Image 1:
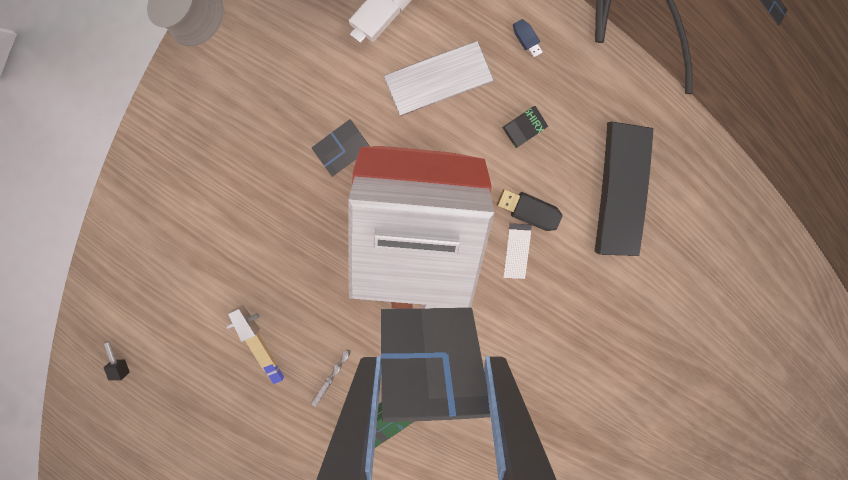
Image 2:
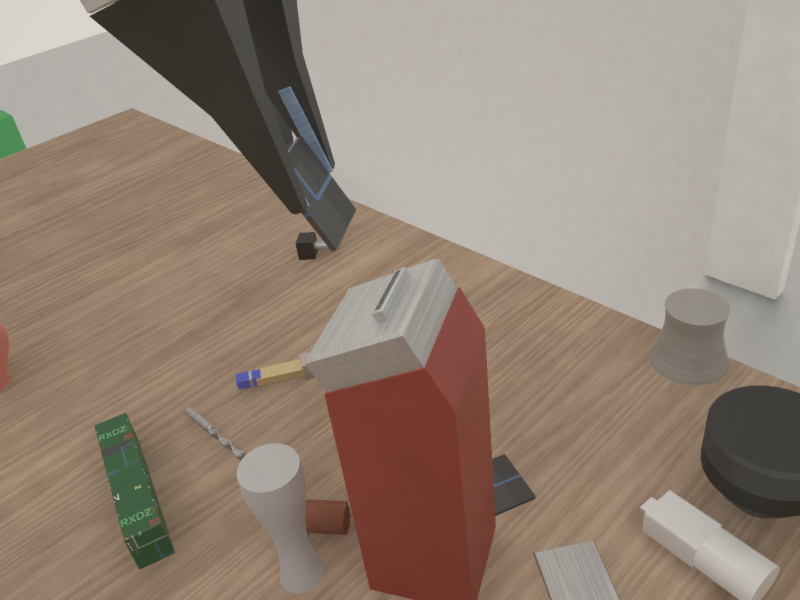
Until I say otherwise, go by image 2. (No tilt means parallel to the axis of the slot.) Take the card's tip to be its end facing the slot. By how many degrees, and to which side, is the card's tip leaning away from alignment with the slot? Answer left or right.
4 degrees, right

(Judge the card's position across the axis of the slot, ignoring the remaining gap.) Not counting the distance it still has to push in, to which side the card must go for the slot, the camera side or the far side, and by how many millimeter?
To the far side, 2.9 mm.

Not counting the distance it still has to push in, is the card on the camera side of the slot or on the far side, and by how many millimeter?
On the camera side, 2.9 mm.

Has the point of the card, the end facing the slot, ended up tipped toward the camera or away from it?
Away from it

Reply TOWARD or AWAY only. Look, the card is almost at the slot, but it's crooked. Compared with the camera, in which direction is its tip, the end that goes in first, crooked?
AWAY

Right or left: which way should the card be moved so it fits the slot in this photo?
right

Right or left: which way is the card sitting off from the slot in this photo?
left

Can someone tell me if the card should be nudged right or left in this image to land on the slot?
It should be nudged right.

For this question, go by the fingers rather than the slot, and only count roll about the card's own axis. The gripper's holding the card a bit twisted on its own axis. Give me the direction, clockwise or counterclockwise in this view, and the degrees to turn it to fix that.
Counterclockwise, 3°

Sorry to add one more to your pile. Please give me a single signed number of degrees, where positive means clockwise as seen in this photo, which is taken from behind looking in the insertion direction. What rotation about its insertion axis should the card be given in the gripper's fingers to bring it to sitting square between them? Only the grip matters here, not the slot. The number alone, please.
-3

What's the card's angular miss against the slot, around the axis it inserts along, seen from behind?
3 degrees counterclockwise
